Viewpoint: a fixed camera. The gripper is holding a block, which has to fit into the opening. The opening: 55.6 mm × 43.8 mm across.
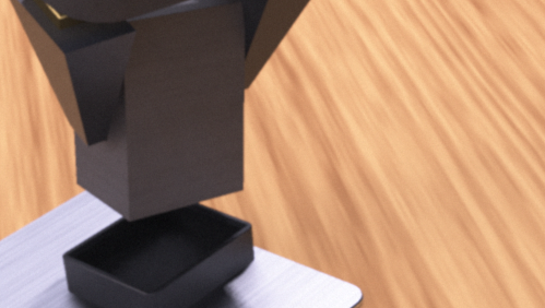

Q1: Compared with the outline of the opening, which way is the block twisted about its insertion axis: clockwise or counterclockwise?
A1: It's twisted clockwise.

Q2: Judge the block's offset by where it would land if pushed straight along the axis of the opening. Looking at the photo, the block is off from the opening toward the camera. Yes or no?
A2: No

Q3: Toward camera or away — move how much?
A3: 17.0 mm toward the camera.

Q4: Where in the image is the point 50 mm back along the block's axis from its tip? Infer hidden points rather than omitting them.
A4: (157, 74)

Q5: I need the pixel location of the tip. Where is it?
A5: (160, 187)

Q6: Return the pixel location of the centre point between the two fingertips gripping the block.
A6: (161, 107)

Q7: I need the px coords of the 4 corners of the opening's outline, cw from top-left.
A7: (72, 254), (165, 195), (242, 225), (150, 288)

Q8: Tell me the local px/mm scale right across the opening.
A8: 2.4

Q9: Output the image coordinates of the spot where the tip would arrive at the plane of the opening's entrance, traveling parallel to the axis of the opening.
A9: (164, 217)

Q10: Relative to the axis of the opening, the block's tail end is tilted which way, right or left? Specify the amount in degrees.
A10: right, 5°

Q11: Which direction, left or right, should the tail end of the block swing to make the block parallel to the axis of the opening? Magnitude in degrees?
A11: left, 5°

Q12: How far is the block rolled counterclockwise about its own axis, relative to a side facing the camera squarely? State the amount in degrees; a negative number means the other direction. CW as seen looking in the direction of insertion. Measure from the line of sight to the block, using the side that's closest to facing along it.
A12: 31

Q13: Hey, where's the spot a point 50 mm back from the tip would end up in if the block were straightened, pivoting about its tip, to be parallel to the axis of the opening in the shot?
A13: (147, 80)

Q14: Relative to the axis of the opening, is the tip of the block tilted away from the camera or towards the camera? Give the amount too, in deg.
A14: towards, 6°

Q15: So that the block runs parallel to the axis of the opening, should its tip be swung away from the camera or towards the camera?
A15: away

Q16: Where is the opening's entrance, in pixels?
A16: (158, 239)

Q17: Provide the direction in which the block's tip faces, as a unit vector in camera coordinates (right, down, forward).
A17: [-0.06, 0.89, 0.44]

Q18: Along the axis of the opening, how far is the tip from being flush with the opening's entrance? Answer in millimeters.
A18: 15.0 mm
